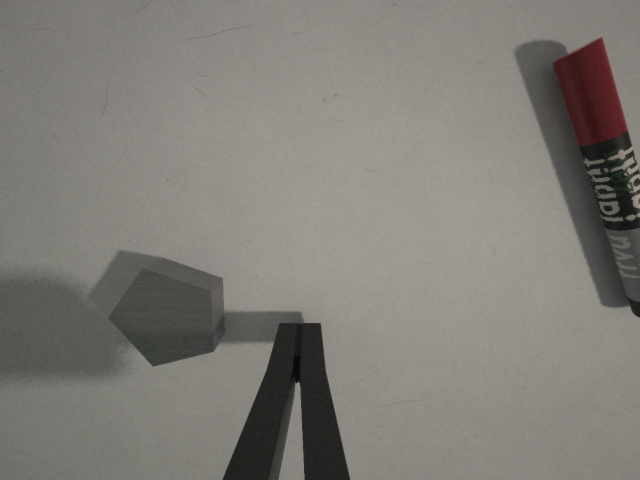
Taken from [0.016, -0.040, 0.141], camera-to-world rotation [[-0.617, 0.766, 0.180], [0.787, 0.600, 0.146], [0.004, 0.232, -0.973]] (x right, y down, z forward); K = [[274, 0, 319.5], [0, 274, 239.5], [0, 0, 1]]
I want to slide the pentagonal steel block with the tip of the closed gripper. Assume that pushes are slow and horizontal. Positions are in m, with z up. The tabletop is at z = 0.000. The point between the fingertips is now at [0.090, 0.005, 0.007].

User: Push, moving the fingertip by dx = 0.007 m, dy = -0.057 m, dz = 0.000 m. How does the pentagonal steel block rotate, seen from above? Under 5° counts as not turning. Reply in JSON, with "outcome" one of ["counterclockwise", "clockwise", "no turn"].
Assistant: {"outcome": "counterclockwise"}

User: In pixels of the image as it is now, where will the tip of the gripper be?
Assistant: [205, 286]

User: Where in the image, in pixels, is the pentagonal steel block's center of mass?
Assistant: [174, 311]

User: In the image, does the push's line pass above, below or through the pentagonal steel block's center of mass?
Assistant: Above it
